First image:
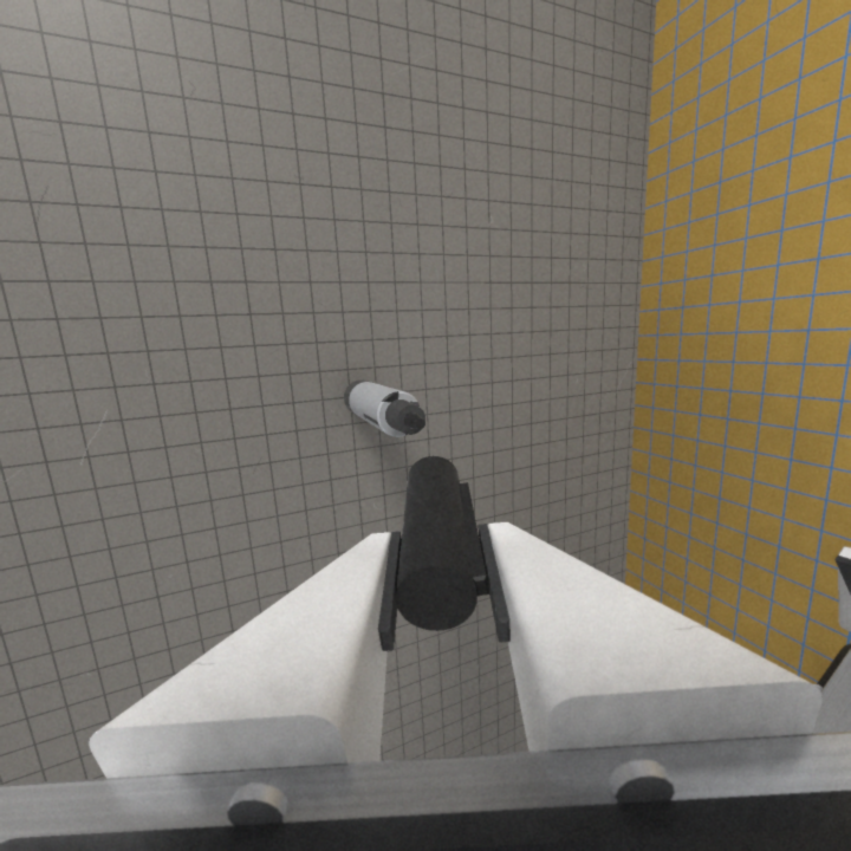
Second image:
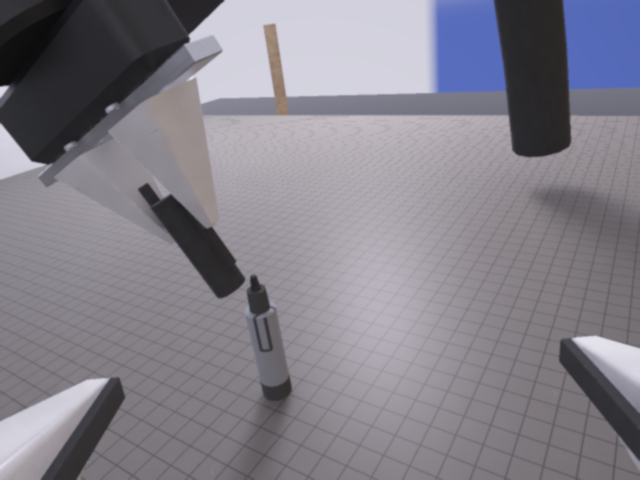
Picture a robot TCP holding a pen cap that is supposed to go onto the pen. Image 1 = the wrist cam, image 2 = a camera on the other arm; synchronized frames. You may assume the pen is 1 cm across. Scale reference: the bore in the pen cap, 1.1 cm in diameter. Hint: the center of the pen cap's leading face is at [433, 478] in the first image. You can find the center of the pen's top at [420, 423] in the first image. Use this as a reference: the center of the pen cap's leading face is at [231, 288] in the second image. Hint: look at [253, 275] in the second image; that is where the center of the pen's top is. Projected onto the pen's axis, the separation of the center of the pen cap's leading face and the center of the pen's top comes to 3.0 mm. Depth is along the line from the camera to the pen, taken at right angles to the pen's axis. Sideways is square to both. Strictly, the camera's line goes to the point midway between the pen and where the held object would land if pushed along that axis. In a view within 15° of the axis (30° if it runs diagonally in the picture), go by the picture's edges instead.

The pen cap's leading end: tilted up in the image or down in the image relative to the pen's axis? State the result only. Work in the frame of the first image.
up

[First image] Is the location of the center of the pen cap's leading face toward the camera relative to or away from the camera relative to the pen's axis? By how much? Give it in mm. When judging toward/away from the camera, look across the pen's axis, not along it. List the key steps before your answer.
The first image: leading end at [433, 478], pen at [420, 423]
The second image: leading end at [231, 288], pen at [253, 275]
Let g be the gap along the axis, d the offset away from the first image's camera, and s the offset downward in the first image
s ≈ 11.5 mm
In the first image it looks 9.6 mm out along the axis: 0.41 g + 0.91 d - 0.11 s = 9.6
In the second image it looks -3.2 mm out along the axis: 0.88 g - 0.47 d - 0.07 s = -3.2
Solving: g = 2.9 mm, d = 10.6 mm
=> 10.6 mm away

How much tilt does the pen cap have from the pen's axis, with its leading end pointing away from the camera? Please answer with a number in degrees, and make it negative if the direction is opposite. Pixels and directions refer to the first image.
14

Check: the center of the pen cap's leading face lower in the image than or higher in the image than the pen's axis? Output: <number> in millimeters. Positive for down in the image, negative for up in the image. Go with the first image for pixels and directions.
11.5
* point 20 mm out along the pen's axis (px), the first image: [452, 438]
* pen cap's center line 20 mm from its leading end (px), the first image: [434, 517]
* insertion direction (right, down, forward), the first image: [-0.38, -0.17, 0.91]
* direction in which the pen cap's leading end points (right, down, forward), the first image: [0.01, -0.34, 0.94]
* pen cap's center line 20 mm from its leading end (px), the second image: [204, 250]
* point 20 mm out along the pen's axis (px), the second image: [244, 236]
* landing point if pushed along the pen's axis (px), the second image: [233, 294]
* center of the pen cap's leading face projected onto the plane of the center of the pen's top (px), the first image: [429, 475]

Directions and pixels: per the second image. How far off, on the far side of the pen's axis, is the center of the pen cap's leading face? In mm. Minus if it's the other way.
-11.9

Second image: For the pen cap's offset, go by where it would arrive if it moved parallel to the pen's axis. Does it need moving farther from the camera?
Yes.

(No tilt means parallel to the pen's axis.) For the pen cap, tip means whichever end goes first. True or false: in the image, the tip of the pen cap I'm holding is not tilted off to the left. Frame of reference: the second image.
True

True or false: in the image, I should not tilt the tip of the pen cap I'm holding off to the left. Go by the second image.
False

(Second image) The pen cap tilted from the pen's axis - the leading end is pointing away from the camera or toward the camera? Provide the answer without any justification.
toward
